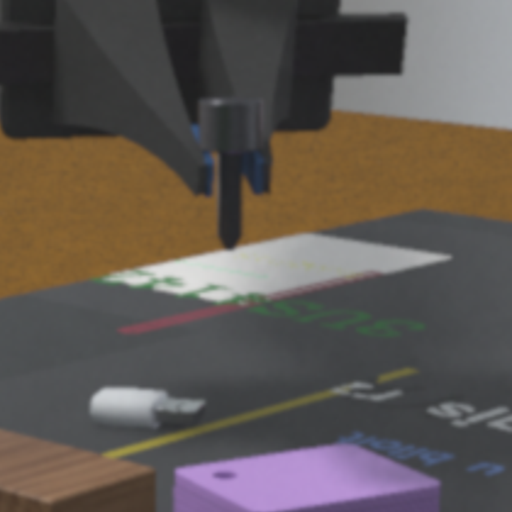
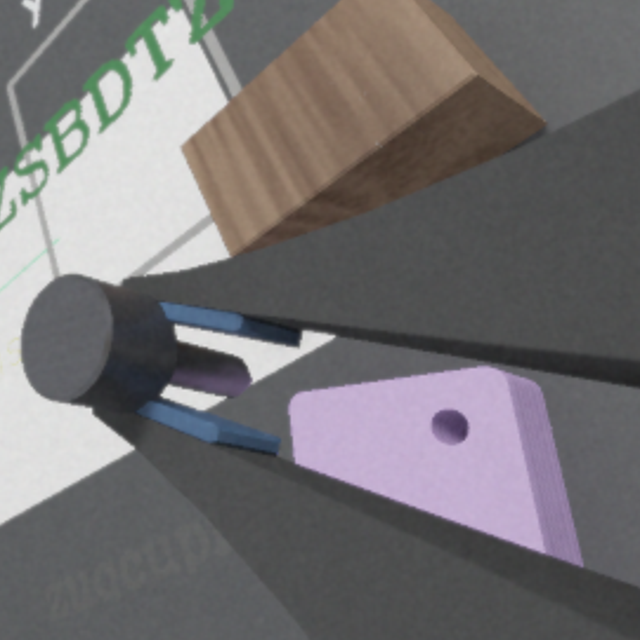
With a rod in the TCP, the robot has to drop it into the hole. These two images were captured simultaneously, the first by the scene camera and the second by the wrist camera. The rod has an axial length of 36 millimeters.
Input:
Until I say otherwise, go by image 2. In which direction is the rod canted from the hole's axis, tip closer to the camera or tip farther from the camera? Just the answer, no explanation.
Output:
farther

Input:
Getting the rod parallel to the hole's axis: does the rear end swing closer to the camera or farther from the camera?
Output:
farther

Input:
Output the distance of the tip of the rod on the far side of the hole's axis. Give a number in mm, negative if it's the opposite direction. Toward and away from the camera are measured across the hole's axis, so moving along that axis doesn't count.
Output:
-0.1
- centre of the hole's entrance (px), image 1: (225, 475)
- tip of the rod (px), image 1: (229, 250)
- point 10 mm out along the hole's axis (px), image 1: (226, 437)
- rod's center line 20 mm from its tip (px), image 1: (230, 168)
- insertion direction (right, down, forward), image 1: [0.02, 0.95, 0.31]
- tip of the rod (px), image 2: (245, 380)
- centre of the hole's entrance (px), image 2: (449, 426)
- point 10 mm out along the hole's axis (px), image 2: (420, 420)
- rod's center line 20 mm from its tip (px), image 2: (153, 357)
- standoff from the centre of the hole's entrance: 57.4 mm
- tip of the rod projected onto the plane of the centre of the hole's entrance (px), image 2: (450, 427)
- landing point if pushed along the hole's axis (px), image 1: (225, 475)
